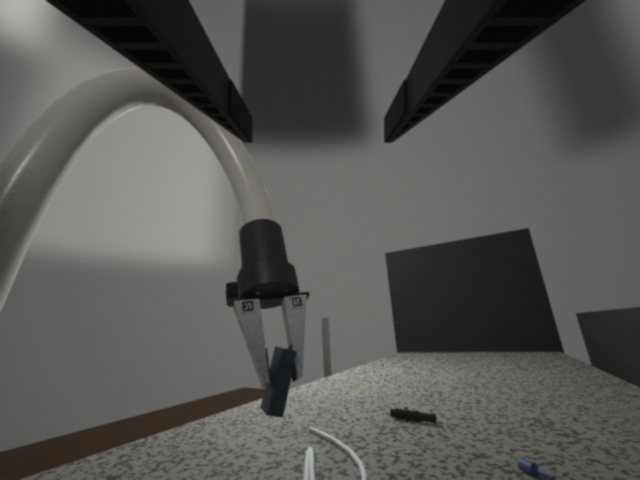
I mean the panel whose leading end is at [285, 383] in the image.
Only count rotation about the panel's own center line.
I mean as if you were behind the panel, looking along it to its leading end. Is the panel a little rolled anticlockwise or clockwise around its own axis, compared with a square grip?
anticlockwise

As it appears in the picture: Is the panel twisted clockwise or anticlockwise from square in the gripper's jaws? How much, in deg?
clockwise, 19°

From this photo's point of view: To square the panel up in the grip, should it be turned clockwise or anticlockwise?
anticlockwise

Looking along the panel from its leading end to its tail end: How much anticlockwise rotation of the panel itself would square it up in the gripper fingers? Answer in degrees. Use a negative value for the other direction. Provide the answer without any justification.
+19
